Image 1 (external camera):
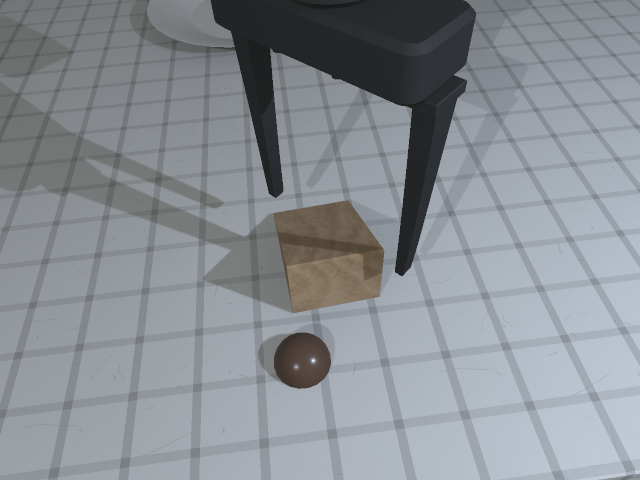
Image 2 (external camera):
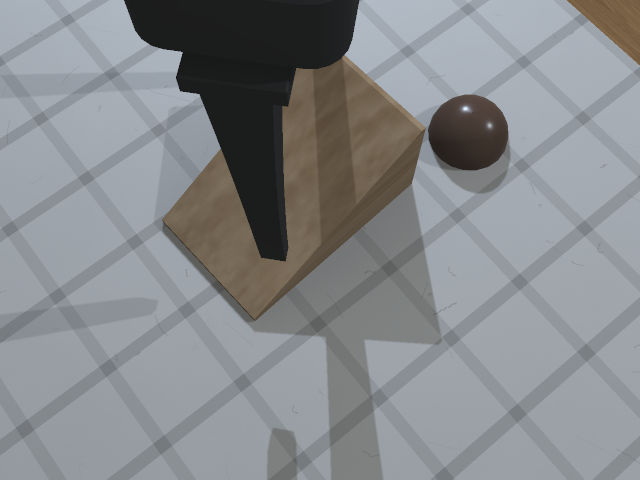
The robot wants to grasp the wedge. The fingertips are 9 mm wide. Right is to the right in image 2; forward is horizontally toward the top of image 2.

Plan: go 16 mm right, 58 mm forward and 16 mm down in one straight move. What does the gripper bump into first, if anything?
The wedge
